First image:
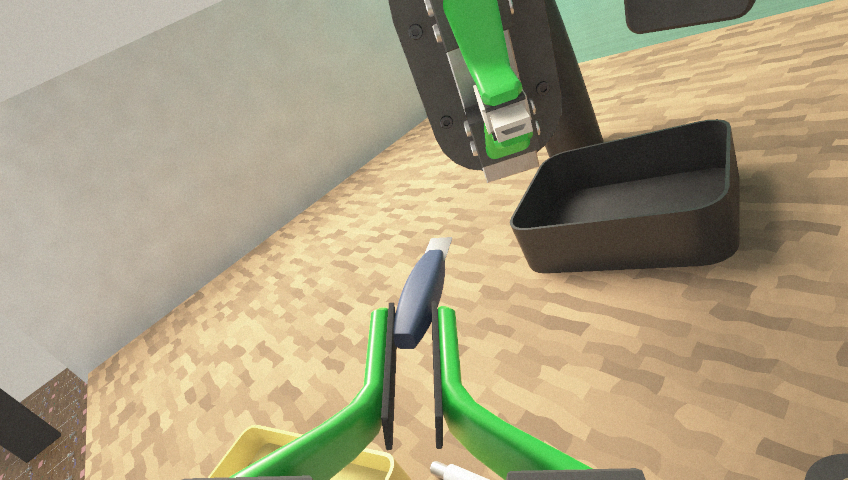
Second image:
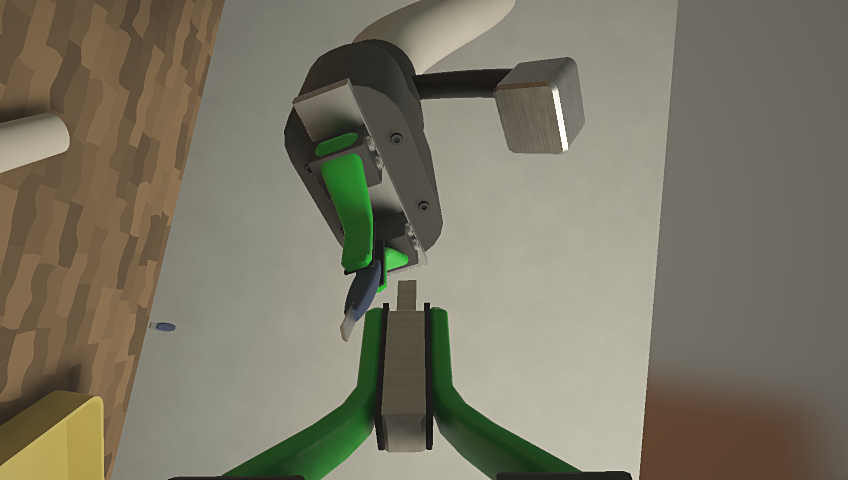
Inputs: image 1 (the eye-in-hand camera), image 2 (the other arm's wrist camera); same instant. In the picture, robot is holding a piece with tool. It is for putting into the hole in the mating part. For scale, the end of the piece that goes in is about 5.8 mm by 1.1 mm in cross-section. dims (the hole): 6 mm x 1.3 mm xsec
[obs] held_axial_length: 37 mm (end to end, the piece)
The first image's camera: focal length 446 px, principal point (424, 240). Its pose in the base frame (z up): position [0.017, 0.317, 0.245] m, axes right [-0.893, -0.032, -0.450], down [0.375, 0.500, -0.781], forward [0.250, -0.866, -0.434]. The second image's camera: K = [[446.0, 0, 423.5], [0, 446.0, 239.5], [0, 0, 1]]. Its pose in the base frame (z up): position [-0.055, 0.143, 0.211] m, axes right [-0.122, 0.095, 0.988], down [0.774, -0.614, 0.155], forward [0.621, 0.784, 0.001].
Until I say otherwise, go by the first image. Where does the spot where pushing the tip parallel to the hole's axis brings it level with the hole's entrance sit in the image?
(440, 219)
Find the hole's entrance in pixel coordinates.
(513, 129)
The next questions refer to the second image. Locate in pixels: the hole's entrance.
(407, 294)
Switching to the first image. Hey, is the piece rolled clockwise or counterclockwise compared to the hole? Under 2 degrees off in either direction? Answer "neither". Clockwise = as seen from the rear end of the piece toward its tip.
clockwise
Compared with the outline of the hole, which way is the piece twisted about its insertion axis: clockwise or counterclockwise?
It's twisted clockwise.
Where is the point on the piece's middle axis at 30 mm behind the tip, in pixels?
(413, 316)
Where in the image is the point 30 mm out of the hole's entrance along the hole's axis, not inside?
(543, 191)
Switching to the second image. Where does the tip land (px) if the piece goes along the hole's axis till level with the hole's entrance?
(338, 364)
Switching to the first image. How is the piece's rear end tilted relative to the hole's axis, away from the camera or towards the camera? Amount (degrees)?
towards, 7.5 degrees
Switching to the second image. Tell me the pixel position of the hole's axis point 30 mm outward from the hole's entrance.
(409, 213)
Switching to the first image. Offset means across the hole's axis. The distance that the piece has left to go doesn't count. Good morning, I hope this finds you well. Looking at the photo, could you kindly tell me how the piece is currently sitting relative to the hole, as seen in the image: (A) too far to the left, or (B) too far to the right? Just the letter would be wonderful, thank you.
A
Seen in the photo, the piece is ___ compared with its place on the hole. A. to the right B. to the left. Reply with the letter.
B
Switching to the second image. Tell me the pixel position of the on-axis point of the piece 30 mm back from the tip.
(370, 275)
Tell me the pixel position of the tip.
(343, 334)
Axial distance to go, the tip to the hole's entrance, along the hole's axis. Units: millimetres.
9.5 mm
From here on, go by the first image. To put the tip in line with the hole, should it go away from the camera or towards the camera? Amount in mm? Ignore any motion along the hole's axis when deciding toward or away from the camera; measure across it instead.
towards, 19.7 mm
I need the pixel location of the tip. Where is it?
(442, 239)
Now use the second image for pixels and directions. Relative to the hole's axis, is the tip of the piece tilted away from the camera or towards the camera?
towards
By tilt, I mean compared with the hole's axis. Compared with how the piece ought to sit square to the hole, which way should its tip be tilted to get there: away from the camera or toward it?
Away from the camera
